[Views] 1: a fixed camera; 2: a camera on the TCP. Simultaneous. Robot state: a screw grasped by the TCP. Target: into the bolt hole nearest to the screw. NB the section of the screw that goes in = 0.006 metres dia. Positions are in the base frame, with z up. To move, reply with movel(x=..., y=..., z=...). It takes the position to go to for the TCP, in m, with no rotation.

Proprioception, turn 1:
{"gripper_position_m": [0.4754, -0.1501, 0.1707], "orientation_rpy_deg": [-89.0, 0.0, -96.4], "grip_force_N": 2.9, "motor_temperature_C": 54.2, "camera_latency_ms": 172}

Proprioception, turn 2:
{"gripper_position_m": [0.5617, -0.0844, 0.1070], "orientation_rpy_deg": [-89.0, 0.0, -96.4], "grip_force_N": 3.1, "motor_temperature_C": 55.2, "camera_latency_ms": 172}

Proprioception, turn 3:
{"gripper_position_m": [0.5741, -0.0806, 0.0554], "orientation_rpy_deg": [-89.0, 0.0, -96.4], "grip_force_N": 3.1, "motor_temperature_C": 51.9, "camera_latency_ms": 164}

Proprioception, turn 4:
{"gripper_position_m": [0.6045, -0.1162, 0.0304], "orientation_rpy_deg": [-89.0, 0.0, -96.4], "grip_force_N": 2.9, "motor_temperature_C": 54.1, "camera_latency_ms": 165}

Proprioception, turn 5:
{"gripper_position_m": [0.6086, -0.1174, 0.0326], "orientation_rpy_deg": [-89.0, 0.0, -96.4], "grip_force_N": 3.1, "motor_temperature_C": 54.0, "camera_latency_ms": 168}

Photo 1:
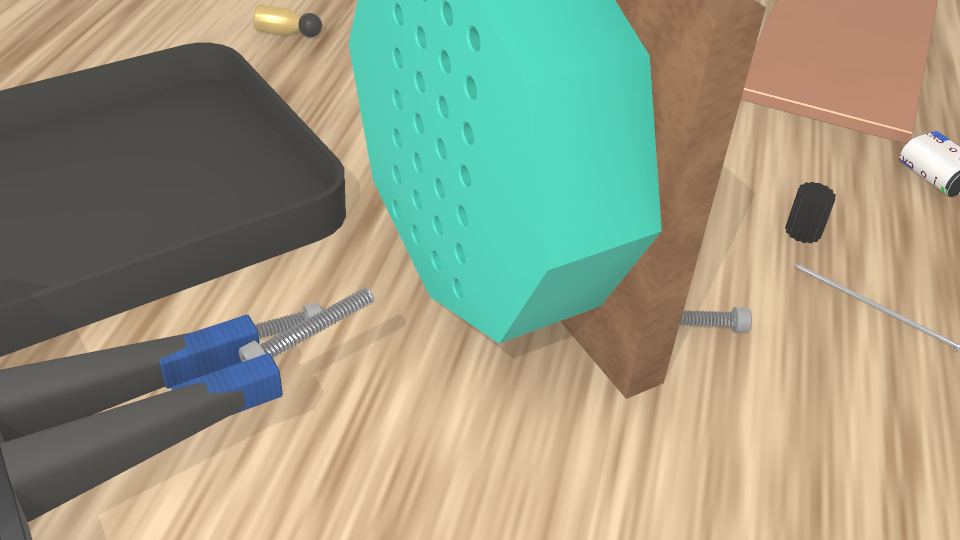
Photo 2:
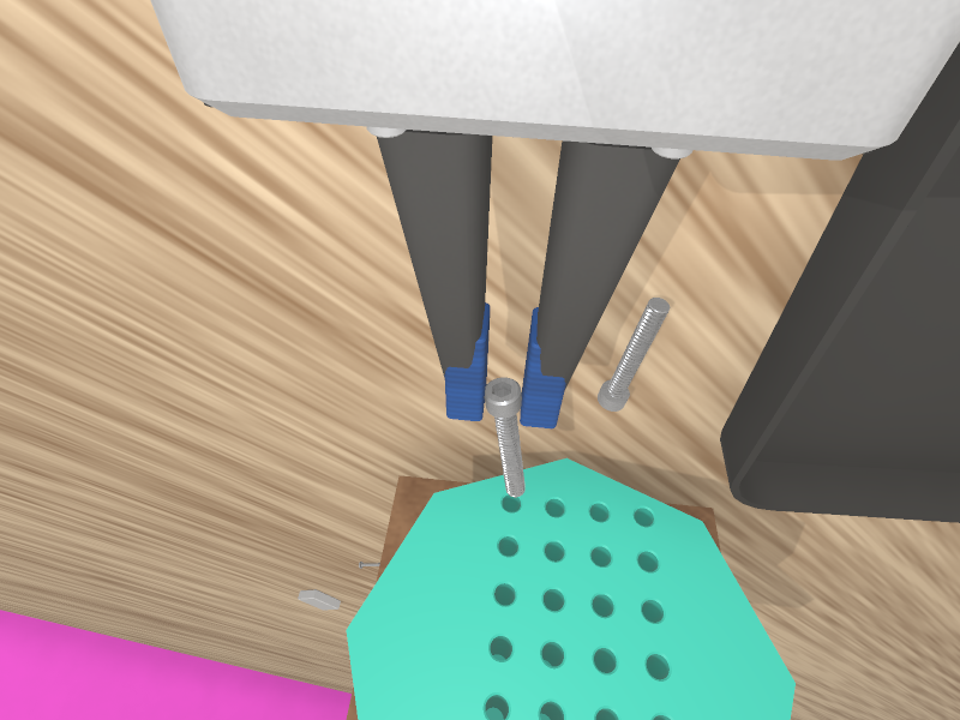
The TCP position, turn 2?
[0.5617, -0.0844, 0.1070]
